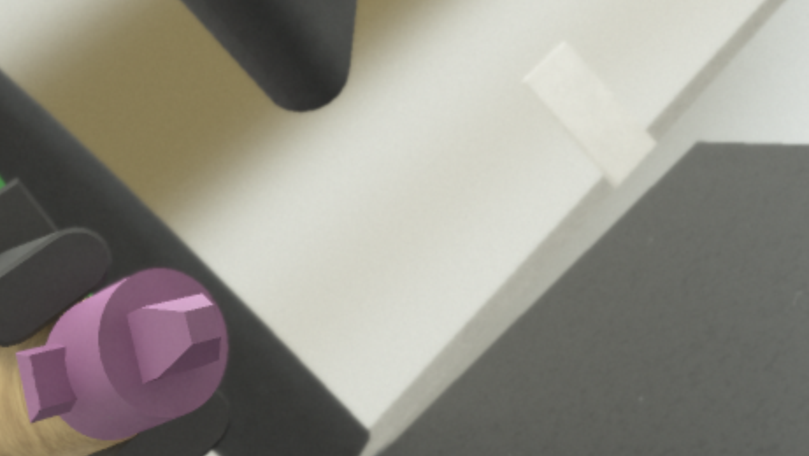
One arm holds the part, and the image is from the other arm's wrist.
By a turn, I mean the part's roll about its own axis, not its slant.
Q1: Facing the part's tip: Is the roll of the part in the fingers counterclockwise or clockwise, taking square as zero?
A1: clockwise
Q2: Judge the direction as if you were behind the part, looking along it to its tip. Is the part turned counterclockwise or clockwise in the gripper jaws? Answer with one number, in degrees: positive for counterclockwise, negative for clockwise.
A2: +26
